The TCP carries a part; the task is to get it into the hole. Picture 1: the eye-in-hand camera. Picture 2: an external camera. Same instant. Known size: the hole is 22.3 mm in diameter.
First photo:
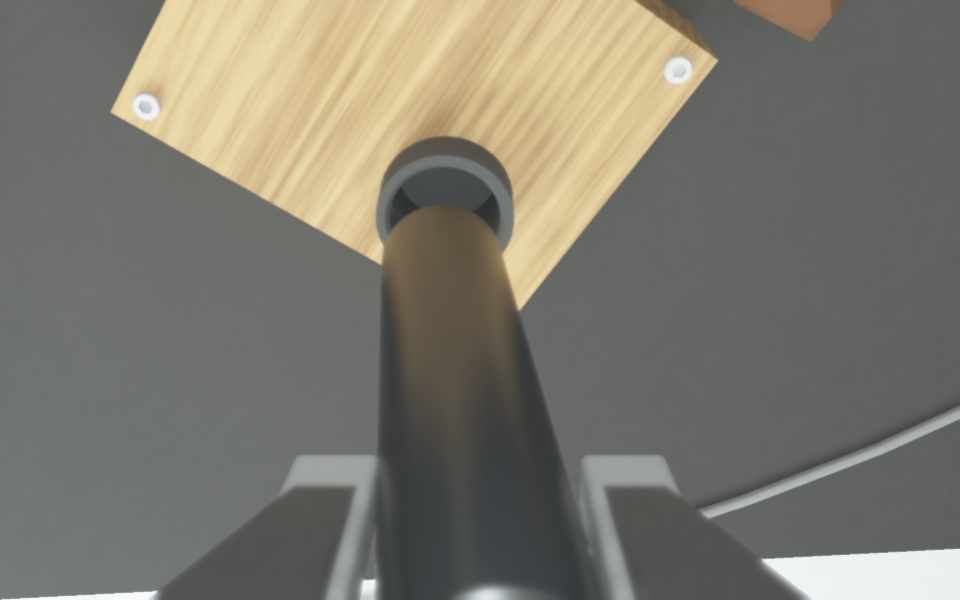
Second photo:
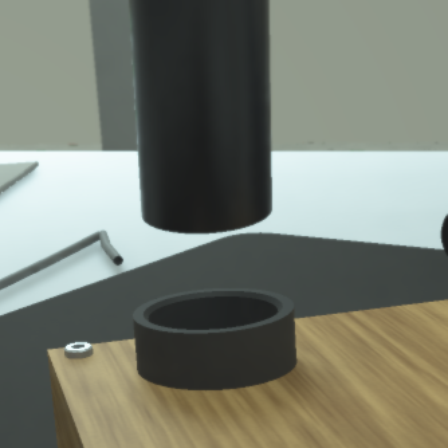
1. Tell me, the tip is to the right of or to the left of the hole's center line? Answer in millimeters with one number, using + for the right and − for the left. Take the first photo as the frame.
-0.1
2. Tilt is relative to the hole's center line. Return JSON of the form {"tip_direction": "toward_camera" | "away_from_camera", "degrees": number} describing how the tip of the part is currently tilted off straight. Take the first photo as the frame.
{"tip_direction": "away_from_camera", "degrees": 7}
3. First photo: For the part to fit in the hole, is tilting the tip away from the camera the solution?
No
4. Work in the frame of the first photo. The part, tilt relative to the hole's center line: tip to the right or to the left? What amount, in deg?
Left, 4°
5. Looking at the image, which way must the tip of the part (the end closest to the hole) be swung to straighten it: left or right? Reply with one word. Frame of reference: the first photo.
right
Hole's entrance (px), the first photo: [444, 220]
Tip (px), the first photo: [442, 262]
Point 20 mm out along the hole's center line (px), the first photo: [442, 268]
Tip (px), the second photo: [206, 211]
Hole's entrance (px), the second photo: [211, 309]
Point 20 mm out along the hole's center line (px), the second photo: [204, 198]
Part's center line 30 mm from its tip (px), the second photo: [199, 38]
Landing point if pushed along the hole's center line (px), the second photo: [212, 309]
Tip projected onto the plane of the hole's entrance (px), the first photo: [444, 219]
